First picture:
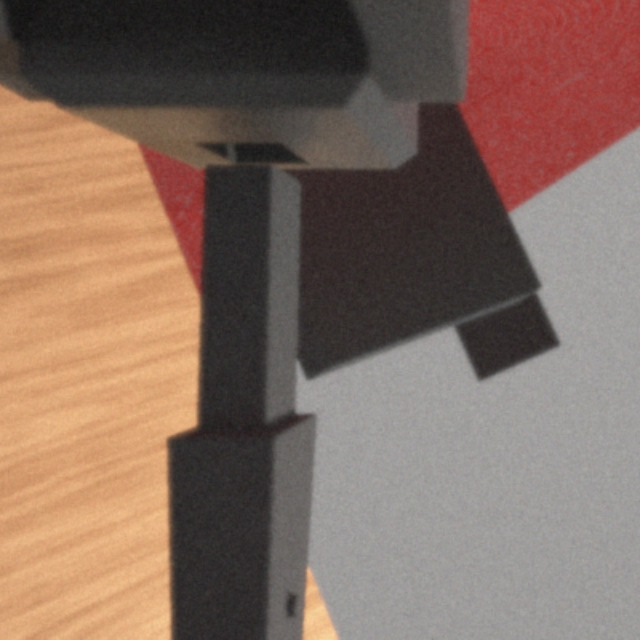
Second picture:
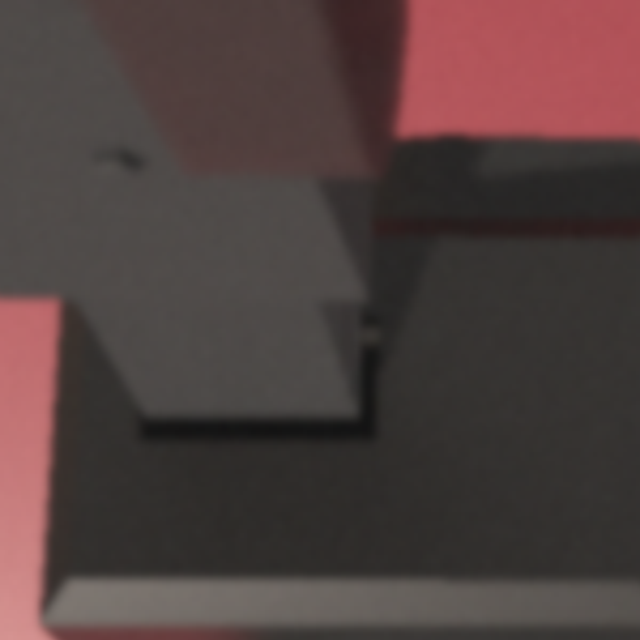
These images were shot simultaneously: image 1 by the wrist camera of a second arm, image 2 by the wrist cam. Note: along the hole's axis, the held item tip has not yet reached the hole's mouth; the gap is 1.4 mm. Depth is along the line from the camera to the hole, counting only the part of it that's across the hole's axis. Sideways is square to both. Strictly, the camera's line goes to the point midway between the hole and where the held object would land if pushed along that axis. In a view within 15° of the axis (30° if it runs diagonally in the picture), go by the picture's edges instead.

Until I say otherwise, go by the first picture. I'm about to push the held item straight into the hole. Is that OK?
Yes. It's lined up and straight, so push it straight in.
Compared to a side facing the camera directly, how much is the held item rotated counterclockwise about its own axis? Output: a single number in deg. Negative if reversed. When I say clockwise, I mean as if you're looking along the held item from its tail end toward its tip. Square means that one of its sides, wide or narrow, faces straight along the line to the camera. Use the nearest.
14.6
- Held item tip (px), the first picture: (255, 173)
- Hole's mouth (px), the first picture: (256, 154)
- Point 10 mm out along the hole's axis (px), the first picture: (252, 295)
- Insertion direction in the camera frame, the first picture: [0.00, -1.00, 0.10]
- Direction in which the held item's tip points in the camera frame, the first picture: [0.00, -1.00, 0.10]
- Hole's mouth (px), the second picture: (259, 378)
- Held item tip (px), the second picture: (255, 368)
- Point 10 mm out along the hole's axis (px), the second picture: (223, 298)
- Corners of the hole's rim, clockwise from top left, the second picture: (144, 315), (380, 316), (376, 442), (137, 442)
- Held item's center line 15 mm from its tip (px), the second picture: (197, 239)
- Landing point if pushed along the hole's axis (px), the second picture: (259, 378)
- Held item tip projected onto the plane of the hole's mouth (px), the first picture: (256, 154)
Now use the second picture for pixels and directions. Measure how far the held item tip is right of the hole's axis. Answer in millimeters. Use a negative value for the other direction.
0.0
